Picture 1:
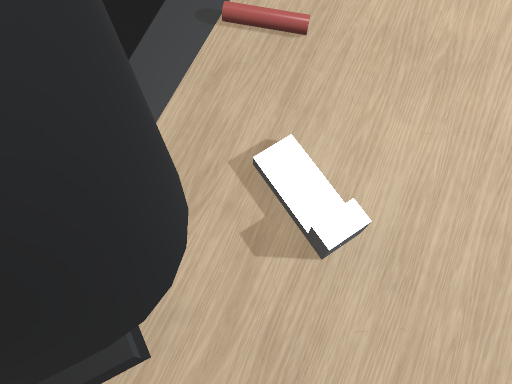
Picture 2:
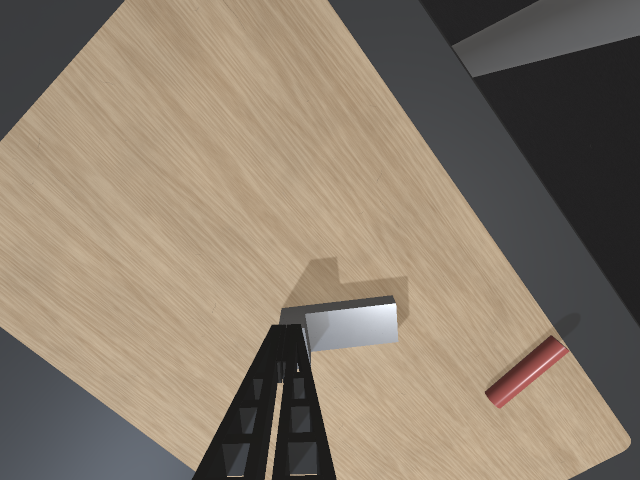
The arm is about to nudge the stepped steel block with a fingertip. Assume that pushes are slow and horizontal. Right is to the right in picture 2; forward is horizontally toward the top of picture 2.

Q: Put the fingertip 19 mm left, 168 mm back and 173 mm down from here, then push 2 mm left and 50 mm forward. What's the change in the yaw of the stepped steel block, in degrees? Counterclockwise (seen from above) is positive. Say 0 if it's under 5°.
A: -20
